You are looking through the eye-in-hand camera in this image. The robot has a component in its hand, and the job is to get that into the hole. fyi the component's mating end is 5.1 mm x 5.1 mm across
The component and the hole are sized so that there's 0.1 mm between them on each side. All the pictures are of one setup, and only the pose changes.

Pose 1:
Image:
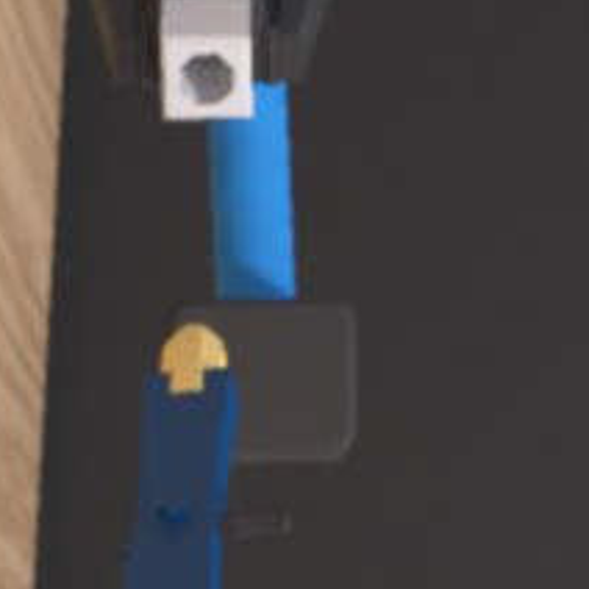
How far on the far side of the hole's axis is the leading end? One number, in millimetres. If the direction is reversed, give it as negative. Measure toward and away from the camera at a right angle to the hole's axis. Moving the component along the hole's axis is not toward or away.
+10
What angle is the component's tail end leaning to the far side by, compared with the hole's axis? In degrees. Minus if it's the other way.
+1
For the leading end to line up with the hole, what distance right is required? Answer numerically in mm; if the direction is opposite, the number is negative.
0
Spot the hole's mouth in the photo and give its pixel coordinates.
[206, 79]
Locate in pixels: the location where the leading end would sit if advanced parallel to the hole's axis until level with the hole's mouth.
[200, 168]

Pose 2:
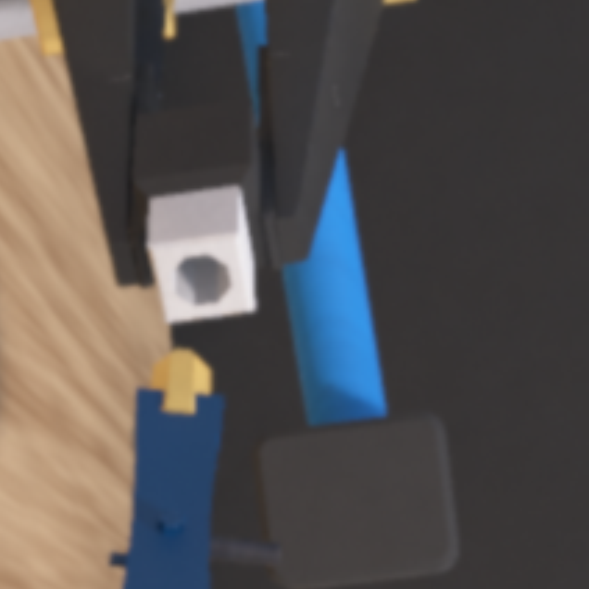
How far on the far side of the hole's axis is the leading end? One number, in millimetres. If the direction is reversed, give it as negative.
+3
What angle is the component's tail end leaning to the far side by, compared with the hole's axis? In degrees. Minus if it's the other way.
0
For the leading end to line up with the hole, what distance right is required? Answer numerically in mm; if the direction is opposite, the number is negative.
+2
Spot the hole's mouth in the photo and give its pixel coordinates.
[201, 280]
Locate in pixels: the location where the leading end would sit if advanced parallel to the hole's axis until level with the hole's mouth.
[183, 303]

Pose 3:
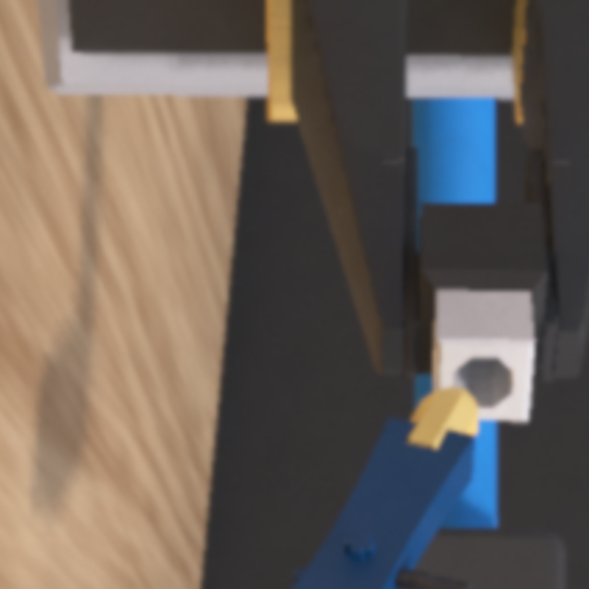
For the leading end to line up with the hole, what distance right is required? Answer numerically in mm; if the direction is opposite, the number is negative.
+2
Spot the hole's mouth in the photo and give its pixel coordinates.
[483, 382]
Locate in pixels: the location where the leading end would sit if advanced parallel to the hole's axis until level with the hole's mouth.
[457, 381]
